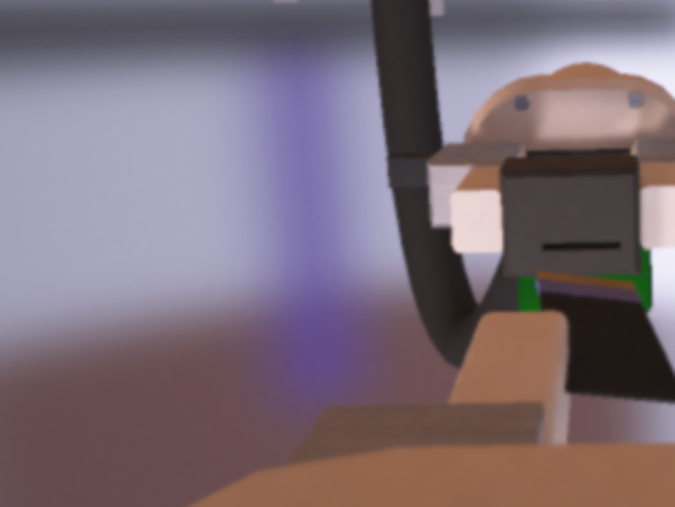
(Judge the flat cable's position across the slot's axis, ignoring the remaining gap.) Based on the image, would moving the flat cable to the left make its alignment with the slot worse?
No
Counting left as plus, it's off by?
-1.1 mm
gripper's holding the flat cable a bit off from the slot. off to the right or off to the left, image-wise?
to the right
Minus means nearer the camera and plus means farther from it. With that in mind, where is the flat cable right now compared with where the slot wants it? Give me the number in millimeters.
-7.2 mm
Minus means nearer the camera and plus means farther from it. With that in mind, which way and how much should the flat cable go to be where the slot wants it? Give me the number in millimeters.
+7.2 mm
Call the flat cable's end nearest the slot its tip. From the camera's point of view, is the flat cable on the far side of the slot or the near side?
The near side
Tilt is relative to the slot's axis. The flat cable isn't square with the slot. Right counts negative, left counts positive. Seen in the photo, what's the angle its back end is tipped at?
-7.2°
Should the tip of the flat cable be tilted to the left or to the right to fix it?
The tip should be tilted to the right.
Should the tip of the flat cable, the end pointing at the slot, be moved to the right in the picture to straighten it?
Yes
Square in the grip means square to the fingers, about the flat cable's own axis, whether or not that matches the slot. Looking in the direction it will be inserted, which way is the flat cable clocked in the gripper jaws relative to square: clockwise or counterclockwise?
Clockwise
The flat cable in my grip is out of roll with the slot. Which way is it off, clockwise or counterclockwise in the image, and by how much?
Clockwise, by 10.7°.
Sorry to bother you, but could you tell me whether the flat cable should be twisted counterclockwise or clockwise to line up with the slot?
Counterclockwise
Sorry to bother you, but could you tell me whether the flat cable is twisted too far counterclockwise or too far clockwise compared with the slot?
Clockwise
